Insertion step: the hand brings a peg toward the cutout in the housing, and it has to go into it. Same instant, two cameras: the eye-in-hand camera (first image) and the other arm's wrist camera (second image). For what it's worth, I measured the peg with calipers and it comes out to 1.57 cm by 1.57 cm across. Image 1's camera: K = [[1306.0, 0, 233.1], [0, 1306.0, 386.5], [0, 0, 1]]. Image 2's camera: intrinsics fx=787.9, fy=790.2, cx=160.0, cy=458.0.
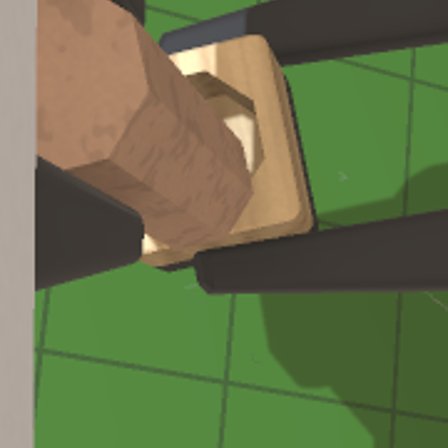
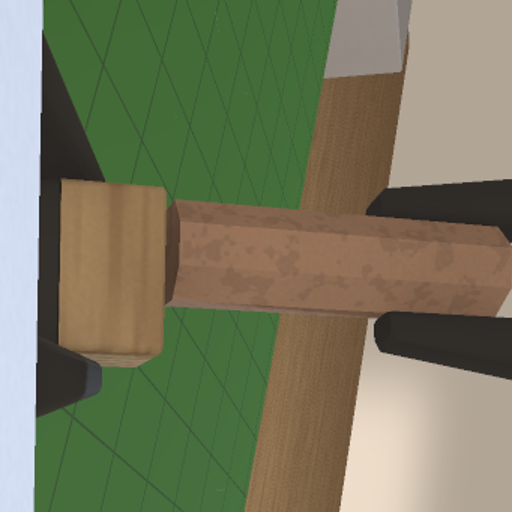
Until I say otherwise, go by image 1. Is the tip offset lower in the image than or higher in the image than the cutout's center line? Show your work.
Tip at [188, 183], cutout at [190, 145]
Gap along the axis ≈ 3.2 mm
Pushed straight in, it lands at [193, 187]
Its miss has a component of 42.0 px toward the bottom of the picture
Scale that way ≈ 7.78 px/mm
Offset = 42.0 / 7.78 = 5.4 mm
Final answer: lower
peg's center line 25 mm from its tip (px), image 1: [140, 147]
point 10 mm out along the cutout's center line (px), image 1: [174, 130]
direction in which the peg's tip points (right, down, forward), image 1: [0.17, 0.00, 0.99]
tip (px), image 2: [169, 254]
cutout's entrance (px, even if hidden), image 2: [150, 285]
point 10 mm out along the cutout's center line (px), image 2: [210, 288]
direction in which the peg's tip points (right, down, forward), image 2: [-0.98, -0.02, -0.19]
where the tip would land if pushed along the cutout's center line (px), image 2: [150, 252]

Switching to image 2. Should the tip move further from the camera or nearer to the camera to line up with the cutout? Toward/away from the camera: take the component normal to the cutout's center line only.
nearer

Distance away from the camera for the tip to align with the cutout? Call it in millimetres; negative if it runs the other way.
-2.0
